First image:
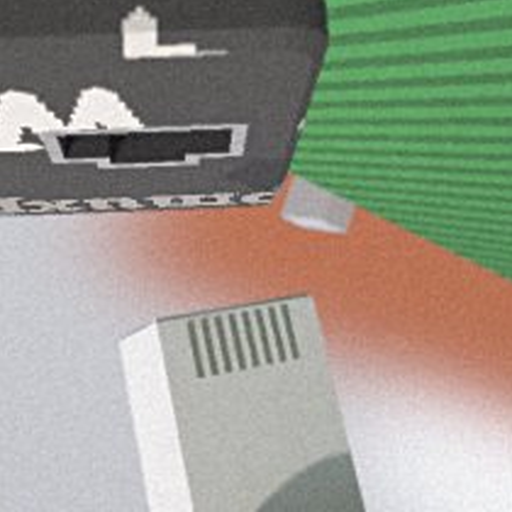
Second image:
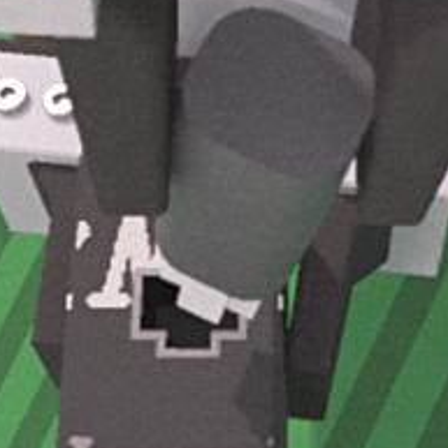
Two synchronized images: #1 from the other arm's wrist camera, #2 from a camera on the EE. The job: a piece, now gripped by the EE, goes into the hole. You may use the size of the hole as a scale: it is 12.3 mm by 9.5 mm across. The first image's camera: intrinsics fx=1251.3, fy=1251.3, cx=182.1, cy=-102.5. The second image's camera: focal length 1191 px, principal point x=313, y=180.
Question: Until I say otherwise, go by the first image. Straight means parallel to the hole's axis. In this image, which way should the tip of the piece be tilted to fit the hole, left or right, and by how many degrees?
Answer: Right, 10 degrees
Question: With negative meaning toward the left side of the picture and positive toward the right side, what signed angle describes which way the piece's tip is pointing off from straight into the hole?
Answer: -10°
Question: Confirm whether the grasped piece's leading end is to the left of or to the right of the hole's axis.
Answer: right
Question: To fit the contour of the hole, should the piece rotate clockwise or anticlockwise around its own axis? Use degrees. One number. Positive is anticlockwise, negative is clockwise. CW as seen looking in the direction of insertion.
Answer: 24
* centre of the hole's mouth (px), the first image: x=145, y=143
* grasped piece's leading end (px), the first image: x=214, y=314
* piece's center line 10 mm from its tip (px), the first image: x=249, y=474
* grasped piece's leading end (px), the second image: x=217, y=273
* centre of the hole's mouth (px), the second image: x=189, y=303
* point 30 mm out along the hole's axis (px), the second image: x=161, y=225
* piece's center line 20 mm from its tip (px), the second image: x=237, y=216
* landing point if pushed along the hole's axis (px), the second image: x=225, y=300
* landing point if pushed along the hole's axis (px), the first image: x=206, y=140
